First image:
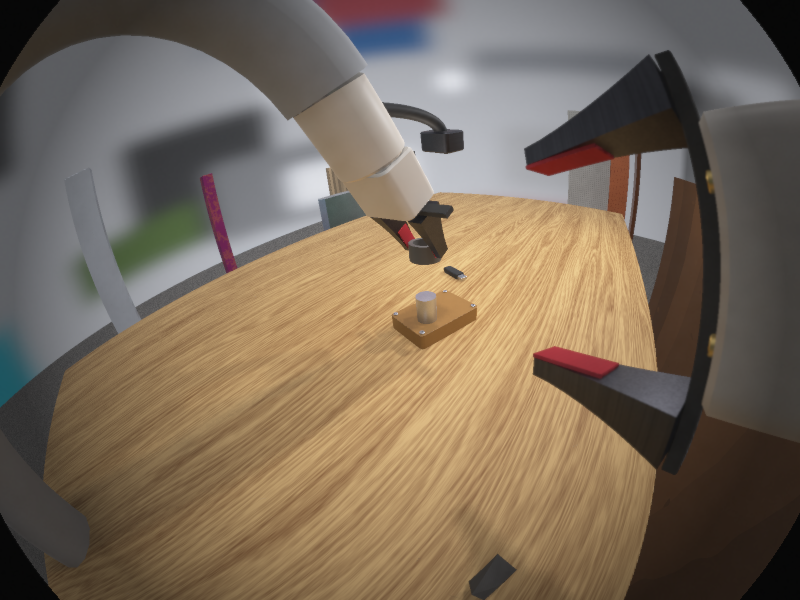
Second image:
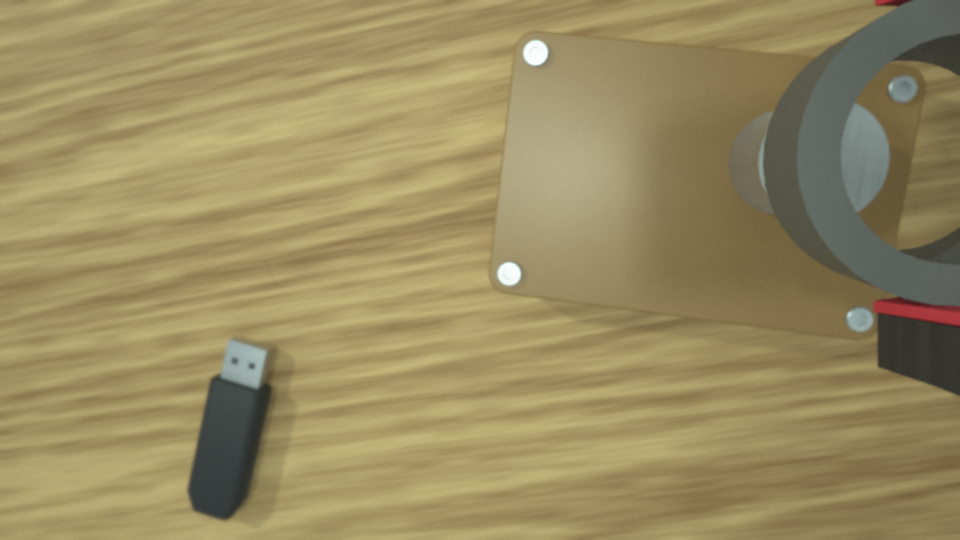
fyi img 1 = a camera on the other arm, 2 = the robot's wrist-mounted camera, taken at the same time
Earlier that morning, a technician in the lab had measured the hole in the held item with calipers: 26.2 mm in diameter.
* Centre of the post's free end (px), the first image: (425, 296)
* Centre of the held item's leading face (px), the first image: (425, 259)
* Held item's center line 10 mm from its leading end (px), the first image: (425, 250)
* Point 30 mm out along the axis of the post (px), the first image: (424, 272)
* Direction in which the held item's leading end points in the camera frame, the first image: [0.07, 0.87, 0.48]
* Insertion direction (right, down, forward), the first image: [0.11, 0.87, 0.49]
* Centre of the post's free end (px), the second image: (823, 160)
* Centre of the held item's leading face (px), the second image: (896, 156)
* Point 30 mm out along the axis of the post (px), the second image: (882, 157)
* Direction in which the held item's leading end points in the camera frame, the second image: [0.16, -0.11, 0.98]
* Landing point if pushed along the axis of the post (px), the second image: (803, 161)
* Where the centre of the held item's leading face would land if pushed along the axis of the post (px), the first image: (427, 294)
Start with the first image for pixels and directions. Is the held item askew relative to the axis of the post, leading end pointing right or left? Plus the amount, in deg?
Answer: 2° left
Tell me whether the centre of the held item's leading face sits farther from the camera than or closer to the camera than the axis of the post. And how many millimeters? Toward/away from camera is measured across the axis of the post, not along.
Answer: 3 mm farther
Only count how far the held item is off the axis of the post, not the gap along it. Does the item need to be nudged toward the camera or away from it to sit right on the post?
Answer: Toward it
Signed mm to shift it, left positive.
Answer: 3 mm
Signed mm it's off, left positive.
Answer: -3 mm
